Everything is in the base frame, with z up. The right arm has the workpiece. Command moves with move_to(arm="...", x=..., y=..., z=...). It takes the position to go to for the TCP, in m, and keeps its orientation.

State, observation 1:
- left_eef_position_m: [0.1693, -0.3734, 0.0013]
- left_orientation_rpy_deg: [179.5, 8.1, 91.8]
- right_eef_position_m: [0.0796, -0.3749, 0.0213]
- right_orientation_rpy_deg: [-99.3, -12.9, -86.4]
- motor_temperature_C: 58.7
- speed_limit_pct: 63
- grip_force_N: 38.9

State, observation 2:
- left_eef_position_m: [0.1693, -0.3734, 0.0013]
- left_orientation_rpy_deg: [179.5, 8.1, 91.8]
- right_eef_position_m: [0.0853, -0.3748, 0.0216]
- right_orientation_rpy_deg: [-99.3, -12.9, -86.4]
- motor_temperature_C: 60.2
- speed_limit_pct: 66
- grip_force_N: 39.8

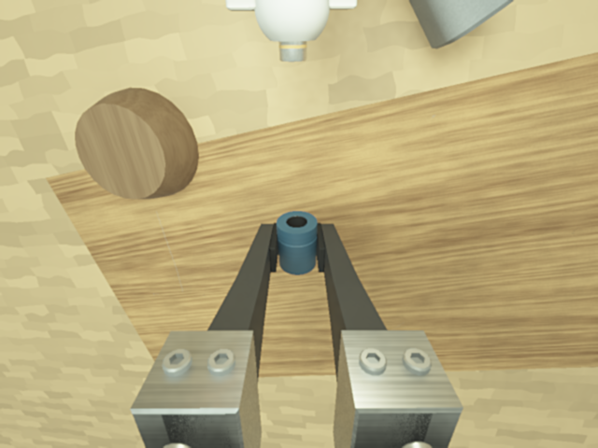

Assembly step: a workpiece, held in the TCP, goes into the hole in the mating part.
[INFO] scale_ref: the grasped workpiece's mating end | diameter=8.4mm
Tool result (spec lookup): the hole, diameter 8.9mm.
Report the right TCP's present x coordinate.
0.0853 m

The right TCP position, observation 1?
[0.0796, -0.3749, 0.0213]

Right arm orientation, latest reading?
[-99.3, -12.9, -86.4]
